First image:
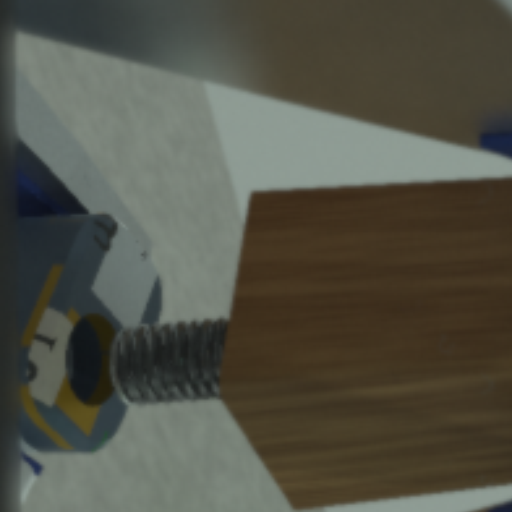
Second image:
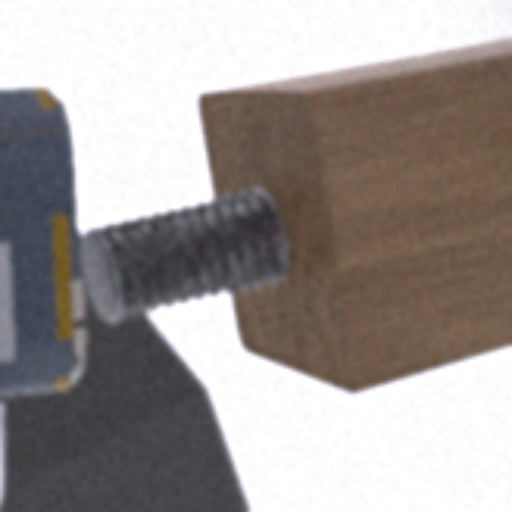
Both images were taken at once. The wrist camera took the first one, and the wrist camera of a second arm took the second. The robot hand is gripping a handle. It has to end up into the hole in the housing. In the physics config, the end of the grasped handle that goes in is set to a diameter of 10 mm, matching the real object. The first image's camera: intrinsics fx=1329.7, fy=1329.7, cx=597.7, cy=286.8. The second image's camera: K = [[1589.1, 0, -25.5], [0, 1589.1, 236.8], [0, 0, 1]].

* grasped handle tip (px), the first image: x=126, y=366
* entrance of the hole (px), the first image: x=94, y=359
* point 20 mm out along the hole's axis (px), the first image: x=246, y=356
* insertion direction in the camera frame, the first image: [-0.97, 0.03, 0.23]
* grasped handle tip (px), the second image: x=96, y=275
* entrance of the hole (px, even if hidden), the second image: x=65, y=280
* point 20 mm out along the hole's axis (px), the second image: x=267, y=264
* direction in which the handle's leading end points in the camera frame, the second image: [-0.95, 0.22, -0.21]
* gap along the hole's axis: 3.4 mm
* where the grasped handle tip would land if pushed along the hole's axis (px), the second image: x=61, y=278
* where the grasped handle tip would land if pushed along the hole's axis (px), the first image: x=101, y=366

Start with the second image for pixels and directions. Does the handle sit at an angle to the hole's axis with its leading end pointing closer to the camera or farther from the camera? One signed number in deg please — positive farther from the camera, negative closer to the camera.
-4.1

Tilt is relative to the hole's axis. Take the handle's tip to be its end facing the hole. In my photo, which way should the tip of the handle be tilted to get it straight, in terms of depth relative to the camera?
Away from the camera

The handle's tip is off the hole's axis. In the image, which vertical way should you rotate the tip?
Up

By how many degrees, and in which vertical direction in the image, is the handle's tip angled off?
8.6° down

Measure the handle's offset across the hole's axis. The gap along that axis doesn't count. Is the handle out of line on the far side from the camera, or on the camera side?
On the far side from the camera, 1.6 mm.

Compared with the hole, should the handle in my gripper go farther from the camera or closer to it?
It should go closer to the camera.

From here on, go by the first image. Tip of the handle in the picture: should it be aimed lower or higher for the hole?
higher
